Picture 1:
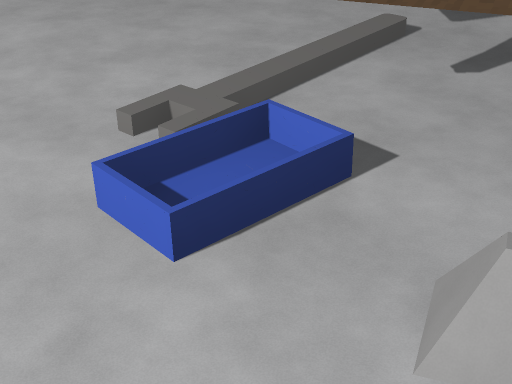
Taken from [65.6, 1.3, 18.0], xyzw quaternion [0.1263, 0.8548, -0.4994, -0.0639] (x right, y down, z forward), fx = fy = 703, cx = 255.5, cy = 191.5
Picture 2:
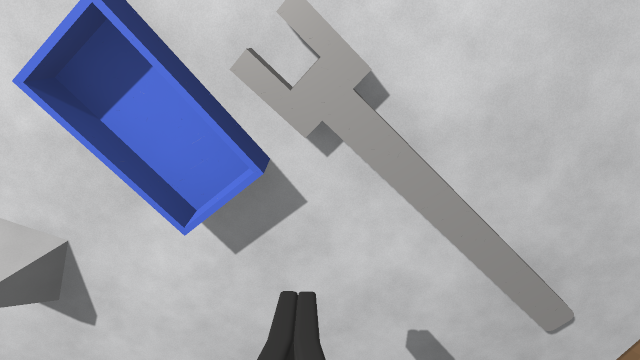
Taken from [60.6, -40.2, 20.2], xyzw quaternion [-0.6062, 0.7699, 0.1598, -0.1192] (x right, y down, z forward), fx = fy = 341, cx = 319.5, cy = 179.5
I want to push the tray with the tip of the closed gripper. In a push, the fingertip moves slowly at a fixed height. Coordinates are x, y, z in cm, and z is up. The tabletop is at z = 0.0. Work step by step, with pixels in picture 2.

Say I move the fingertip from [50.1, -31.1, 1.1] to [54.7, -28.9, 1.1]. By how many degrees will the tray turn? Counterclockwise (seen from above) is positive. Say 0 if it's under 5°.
Center of mass: [157, 122]
Path: [226, 239] to [167, 184]
Looking along the push, its line passes 2.4 cm left of the center of mass.
Pushing on the left turns it clockwise.
Answer: -15
